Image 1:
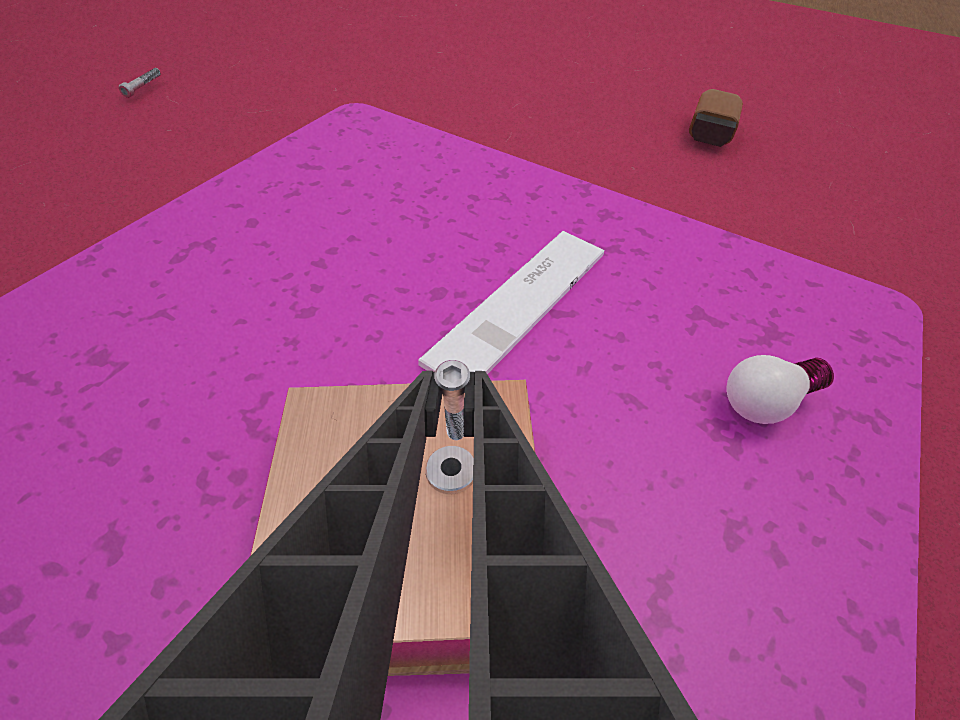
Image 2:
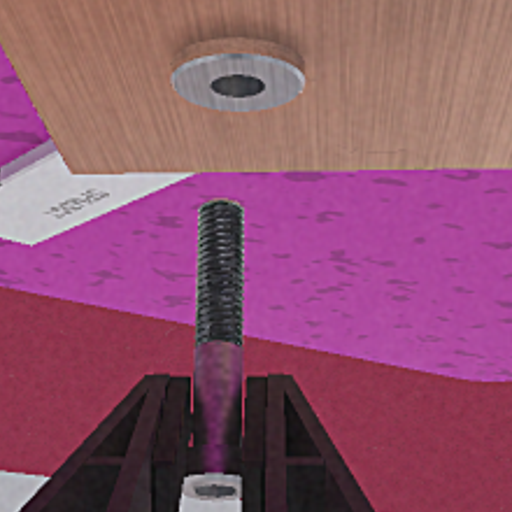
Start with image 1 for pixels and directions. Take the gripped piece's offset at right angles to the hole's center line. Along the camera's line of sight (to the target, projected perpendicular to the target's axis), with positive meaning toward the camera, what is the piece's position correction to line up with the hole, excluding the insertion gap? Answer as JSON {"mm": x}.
{"mm": 2.7}
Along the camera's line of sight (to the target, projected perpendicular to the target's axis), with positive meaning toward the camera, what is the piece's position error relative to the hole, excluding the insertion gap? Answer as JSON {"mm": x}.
{"mm": -2.7}
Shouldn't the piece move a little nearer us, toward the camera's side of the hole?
Yes
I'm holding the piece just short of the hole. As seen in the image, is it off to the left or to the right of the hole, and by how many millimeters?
To the right, 1.9 mm
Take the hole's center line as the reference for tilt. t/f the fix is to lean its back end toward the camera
false
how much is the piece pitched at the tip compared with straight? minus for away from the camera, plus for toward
-10°
